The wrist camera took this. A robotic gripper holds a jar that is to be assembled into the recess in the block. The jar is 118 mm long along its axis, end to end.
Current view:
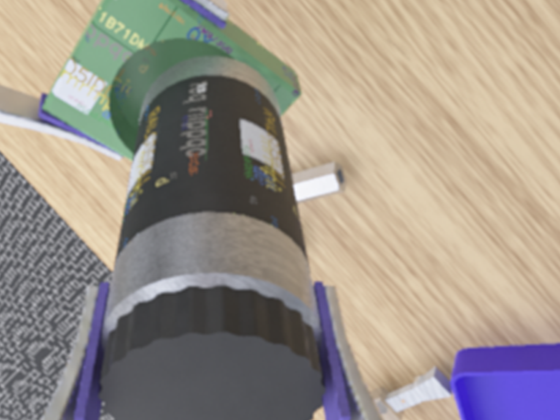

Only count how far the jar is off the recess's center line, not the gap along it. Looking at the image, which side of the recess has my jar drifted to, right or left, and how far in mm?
Right, 10.5 mm
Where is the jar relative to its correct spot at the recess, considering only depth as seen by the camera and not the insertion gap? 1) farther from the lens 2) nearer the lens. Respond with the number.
1
